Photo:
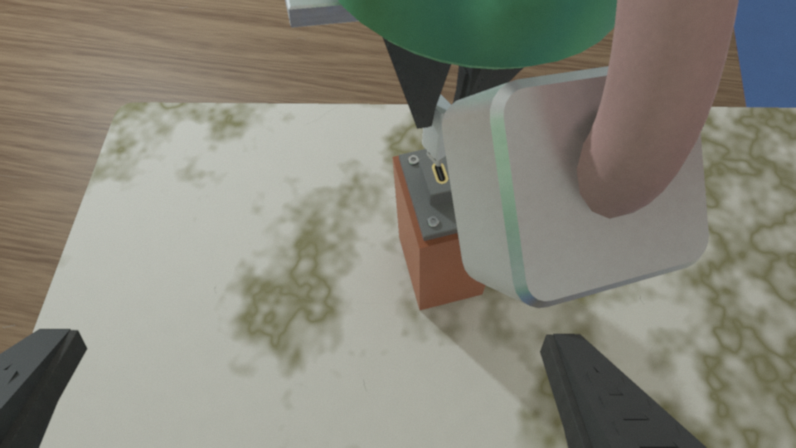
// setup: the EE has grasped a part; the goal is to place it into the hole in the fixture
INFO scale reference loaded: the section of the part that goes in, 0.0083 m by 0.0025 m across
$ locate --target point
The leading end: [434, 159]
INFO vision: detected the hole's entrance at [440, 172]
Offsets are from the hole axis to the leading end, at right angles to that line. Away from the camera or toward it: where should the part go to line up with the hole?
Away from it
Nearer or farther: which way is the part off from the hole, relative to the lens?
Nearer
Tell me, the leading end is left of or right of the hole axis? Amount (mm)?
left, 2.8 mm
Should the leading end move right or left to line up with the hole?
right
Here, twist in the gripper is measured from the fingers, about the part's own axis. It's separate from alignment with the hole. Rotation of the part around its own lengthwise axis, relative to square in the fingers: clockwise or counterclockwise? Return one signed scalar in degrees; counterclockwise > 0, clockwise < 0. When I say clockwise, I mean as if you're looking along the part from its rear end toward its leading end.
22
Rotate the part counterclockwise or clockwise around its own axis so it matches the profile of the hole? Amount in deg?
clockwise, 22 deg
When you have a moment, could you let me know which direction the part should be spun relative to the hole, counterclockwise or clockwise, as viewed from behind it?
Clockwise
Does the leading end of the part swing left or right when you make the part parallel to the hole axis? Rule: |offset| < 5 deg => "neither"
neither
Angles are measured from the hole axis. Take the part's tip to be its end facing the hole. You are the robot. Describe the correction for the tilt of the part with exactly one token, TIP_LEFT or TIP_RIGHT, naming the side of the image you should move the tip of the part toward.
TIP_RIGHT
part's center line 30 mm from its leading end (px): [439, 110]
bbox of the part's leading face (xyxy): [426, 152, 441, 166]
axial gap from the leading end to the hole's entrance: 11.0 mm
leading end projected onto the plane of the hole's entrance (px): [433, 174]
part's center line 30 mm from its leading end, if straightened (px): [436, 110]
